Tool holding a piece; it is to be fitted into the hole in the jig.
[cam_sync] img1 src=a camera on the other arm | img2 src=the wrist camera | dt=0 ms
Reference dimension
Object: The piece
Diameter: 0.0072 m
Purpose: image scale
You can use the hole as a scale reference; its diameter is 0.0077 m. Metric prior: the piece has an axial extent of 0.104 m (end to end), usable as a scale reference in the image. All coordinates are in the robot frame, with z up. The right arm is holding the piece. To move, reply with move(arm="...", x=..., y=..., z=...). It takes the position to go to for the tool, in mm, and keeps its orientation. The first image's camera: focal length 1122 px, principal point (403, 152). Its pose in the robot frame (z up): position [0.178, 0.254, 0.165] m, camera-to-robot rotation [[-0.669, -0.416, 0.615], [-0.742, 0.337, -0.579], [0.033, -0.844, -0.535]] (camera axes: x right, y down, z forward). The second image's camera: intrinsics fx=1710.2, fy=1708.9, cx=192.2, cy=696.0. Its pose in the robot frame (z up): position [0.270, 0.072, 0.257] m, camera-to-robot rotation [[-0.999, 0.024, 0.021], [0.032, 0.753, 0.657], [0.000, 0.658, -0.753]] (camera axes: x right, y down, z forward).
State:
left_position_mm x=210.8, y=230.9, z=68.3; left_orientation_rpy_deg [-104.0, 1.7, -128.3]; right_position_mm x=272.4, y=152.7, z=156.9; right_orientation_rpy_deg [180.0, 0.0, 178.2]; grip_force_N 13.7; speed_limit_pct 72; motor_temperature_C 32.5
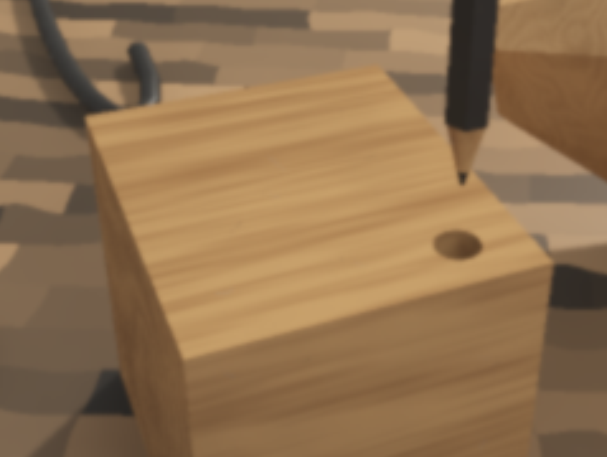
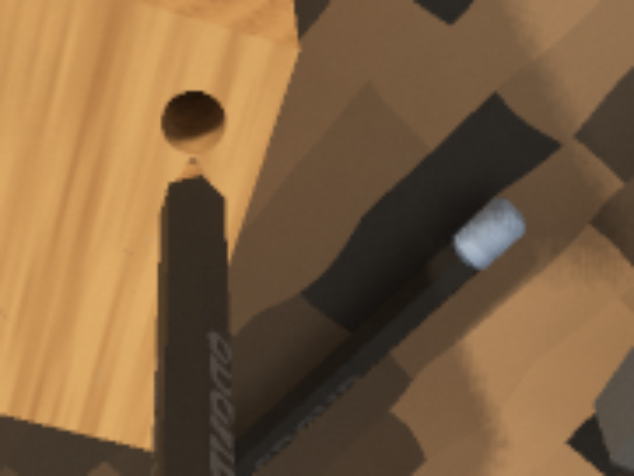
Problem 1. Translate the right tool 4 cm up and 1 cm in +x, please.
move(arm="right", x=282.4, y=152.7, z=196.9)

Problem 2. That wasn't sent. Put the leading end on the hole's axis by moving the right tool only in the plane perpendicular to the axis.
move(arm="right", x=272.3, y=152.8, z=156.9)
